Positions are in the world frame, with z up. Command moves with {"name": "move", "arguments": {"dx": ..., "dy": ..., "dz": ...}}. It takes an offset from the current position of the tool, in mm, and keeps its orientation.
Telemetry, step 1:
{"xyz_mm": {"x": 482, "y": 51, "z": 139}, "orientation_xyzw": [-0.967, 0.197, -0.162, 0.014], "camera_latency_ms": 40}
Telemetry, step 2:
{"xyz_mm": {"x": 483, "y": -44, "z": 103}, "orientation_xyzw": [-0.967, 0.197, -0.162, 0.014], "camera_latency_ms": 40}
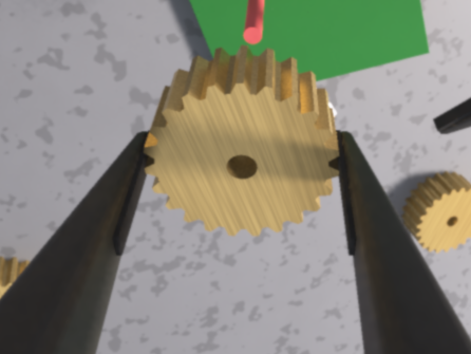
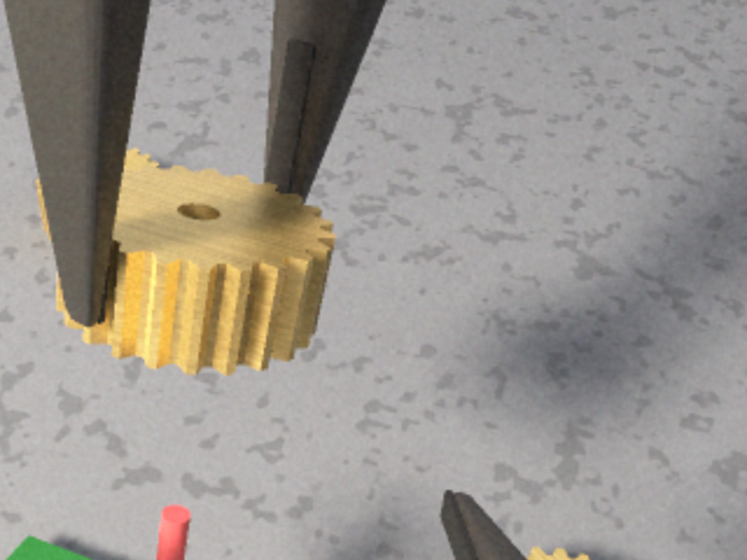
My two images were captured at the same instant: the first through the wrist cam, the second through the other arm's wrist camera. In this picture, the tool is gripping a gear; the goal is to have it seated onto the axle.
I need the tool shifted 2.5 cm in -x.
{"name": "move", "arguments": {"dx": -25, "dy": 0, "dz": 0}}
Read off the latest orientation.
[-0.967, 0.197, -0.162, 0.014]
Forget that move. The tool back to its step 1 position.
{"name": "move", "arguments": {"dx": -1, "dy": 95, "dz": 36}}
